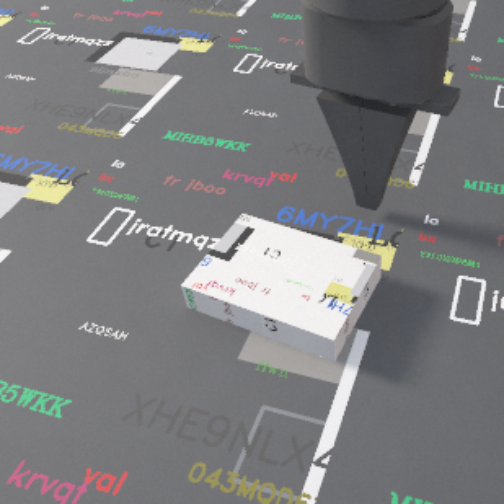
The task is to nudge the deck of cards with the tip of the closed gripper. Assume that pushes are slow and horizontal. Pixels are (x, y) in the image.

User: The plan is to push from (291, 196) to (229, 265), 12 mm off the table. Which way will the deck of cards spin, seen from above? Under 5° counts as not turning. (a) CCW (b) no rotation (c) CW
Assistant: a
